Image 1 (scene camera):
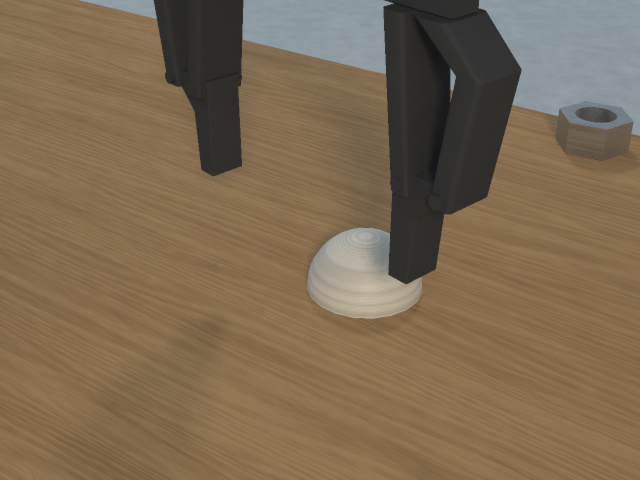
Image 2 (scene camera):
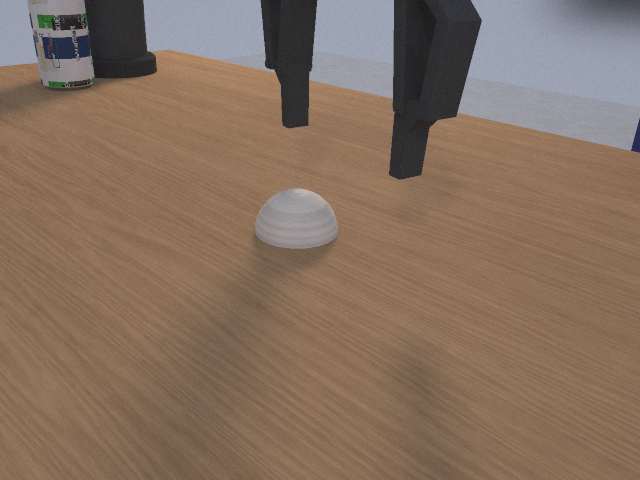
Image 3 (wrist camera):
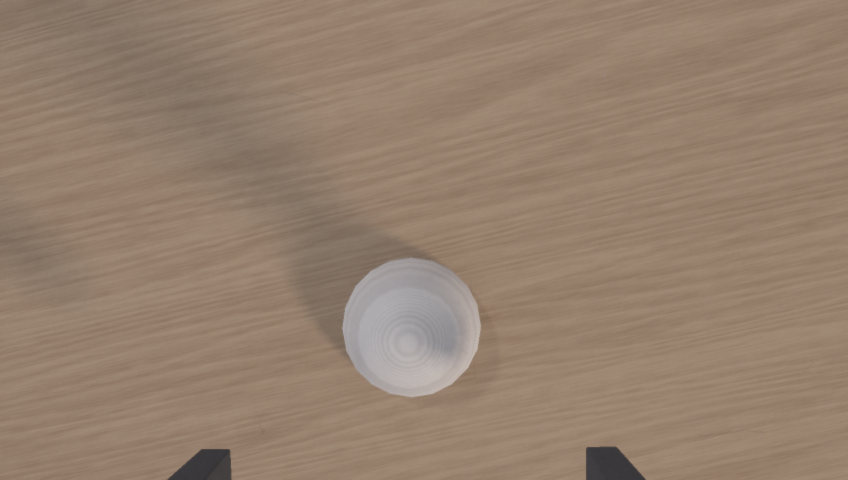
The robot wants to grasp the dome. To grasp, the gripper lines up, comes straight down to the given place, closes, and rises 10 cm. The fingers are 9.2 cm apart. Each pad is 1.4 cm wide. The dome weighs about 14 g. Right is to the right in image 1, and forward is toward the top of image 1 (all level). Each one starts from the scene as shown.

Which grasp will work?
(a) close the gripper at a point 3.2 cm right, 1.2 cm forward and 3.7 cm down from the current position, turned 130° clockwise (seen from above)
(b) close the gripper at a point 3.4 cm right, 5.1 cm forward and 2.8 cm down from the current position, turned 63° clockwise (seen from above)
(a)

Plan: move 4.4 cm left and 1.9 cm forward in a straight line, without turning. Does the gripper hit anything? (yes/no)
no

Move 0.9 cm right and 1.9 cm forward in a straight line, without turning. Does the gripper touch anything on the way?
No.
